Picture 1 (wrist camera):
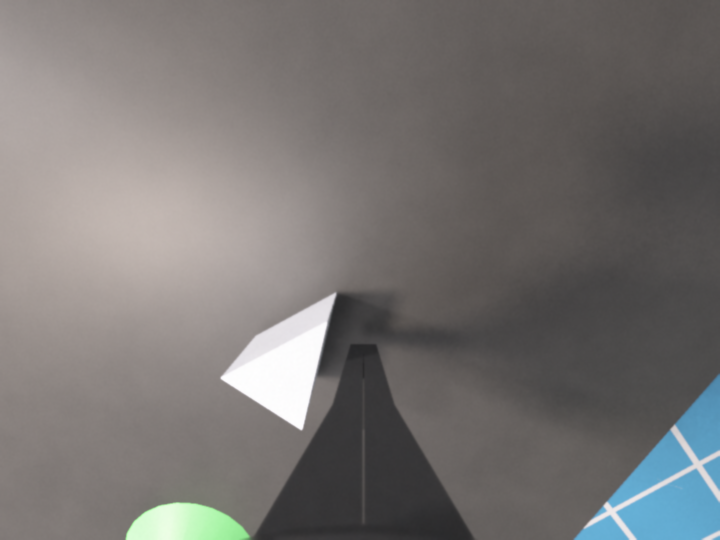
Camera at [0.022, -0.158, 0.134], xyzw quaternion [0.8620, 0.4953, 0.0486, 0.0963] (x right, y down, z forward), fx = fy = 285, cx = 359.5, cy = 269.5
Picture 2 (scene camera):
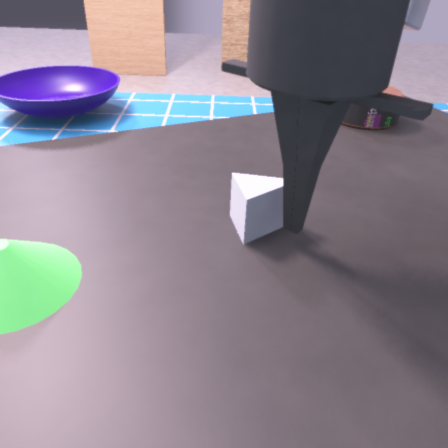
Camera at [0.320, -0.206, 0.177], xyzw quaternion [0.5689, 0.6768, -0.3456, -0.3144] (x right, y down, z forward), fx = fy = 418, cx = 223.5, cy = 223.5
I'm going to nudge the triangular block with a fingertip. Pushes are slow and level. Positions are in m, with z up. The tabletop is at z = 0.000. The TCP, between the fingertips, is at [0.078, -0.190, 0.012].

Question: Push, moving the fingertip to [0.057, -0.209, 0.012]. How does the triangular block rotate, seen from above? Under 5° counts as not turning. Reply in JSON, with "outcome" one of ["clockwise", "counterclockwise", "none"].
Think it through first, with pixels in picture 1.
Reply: The push goes from [363, 348] to [306, 331].
In picture 1, it goes mostly left.
The center of mass is at [294, 354]. Projected to the push's height, it's at [297, 347].
The push's line passes above the center of mass.
Pushing left, above the center of mass, turns it counterclockwise.
Answer: {"outcome": "counterclockwise"}
